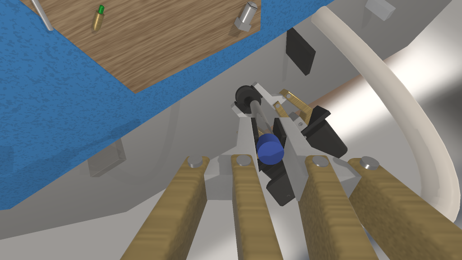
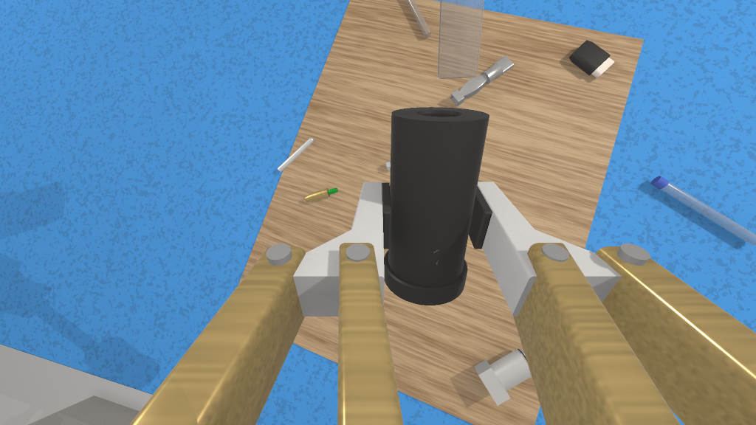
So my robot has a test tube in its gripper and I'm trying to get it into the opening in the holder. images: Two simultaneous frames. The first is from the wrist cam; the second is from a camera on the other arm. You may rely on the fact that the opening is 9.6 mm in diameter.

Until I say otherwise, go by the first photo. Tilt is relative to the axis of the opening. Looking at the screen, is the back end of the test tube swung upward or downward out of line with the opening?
downward
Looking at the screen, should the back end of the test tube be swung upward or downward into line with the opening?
upward
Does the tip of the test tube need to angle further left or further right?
Further left
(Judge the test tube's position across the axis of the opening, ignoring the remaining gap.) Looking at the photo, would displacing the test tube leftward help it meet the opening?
Yes
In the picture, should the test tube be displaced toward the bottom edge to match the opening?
No
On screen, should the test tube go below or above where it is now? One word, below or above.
above
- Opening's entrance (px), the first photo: (249, 102)
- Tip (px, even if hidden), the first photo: (254, 104)
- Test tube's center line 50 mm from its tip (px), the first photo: (259, 119)
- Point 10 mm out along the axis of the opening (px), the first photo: (250, 103)
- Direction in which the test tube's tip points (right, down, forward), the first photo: [0.07, -0.33, 0.94]
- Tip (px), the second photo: (456, 77)
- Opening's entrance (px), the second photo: (439, 113)
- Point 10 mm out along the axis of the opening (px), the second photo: (443, 66)
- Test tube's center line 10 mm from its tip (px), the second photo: (460, 22)
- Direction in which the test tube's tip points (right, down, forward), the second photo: [0.06, 0.89, 0.45]
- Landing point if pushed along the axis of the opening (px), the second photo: (452, 115)
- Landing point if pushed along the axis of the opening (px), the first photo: (253, 103)
